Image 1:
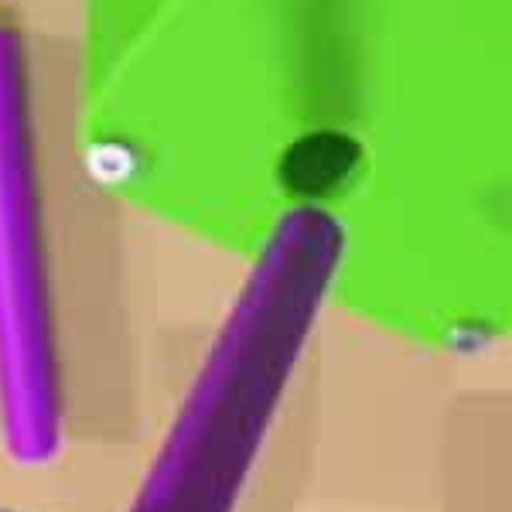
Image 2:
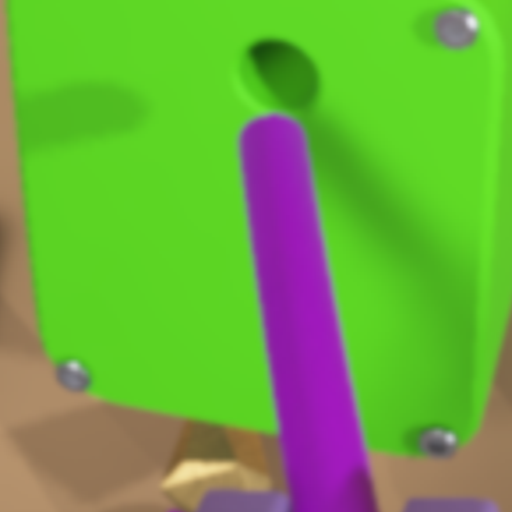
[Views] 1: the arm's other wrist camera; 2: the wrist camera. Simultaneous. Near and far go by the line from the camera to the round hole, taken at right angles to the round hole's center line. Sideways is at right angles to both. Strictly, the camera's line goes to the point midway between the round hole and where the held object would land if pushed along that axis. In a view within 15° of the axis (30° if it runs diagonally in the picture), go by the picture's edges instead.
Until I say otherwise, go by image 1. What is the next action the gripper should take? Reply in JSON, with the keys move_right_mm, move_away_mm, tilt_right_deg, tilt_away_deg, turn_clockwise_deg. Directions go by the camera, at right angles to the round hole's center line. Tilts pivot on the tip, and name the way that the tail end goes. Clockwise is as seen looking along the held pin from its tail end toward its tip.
{"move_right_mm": 2.6, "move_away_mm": 1.8, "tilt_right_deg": 15, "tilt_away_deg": 14, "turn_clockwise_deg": 0}

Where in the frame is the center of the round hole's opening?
(325, 170)

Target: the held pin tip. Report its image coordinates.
(309, 238)

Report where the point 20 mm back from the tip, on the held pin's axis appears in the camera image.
(263, 334)

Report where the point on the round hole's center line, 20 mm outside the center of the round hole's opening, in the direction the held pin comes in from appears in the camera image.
(340, 292)

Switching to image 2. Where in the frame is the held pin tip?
(271, 142)

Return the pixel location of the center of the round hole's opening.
(276, 79)

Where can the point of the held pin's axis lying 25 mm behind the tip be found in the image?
(294, 285)

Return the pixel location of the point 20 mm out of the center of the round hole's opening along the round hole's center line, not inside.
(226, 176)

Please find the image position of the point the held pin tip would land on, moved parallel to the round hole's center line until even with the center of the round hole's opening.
(302, 80)

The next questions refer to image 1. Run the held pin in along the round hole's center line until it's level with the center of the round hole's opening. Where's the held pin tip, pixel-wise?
(300, 160)
